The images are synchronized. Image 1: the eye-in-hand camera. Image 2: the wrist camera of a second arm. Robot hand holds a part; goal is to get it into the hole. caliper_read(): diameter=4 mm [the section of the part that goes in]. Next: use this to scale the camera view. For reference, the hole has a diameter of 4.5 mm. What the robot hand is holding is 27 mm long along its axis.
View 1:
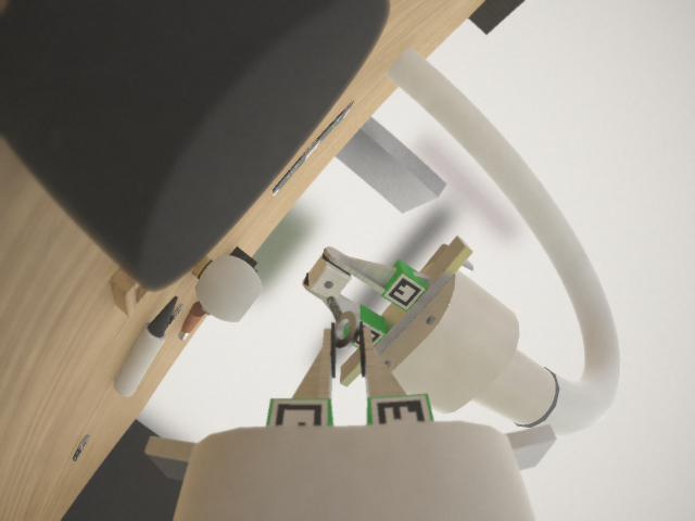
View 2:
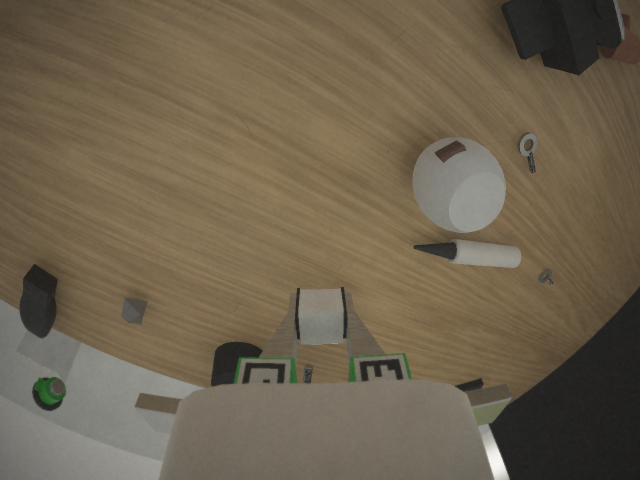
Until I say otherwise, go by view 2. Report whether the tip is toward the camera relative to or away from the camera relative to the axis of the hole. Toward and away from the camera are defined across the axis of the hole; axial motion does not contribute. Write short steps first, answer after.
View 2: tip at (308, 366), hole at (322, 332)
View 1: tip at (330, 299), hole at (328, 284)
Let g be the gap along the axis, d the offset away from view 2's camera, and s the offset to the right in view 2
s ≈ -6.5 mm
In view 2 it looks 15.5 mm out along the axis: 0.78 g - 0.63 d - 0.02 s = 15.5
In view 1 it looks 0.2 mm across the axis (right is positive): -0.76 d - 0.65 s = 0.2
Solving: g = 24.0 mm, d = 5.3 mm
Answer: away
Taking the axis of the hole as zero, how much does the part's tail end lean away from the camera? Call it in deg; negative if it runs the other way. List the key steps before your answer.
Tip at (308, 366)
10 mm back along its center line: (306, 382)
If it were straight, that would be at (309, 380)
The difference has a component of 2.5 px toward the camera
At about 1.54 px/mm, that's 2.5 / 1.54 = 1.6 mm
Its tail end leans asin(1.6 / 10) = 9° that way, so its tip points away from the camera
Answer: -9
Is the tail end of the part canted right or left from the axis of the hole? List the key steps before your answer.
Tip at (308, 366)
10 mm back along its center line: (306, 382)
If it were straight, that would be at (309, 380)
The difference has a component of 2.8 px left
At about 2.14 px/mm, that's 2.8 / 2.14 = 1.3 mm
Its tail end leans asin(1.3 / 10) = 7° that way, so its tip points right
Answer: left
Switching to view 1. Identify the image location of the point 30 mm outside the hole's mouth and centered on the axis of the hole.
(333, 324)
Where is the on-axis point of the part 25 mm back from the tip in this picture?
(349, 338)
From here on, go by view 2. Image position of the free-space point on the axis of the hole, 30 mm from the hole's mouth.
(324, 382)
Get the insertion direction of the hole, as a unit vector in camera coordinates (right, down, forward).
[-0.02, -0.93, -0.38]
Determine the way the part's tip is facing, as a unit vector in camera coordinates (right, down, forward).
[0.10, -0.97, -0.22]
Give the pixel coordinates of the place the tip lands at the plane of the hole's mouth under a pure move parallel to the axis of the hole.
(306, 325)
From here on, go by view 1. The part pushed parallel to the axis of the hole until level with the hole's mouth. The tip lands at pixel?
(327, 270)
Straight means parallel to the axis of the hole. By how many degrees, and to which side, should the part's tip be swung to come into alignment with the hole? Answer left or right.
12 degrees, right
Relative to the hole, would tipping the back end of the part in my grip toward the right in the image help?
No
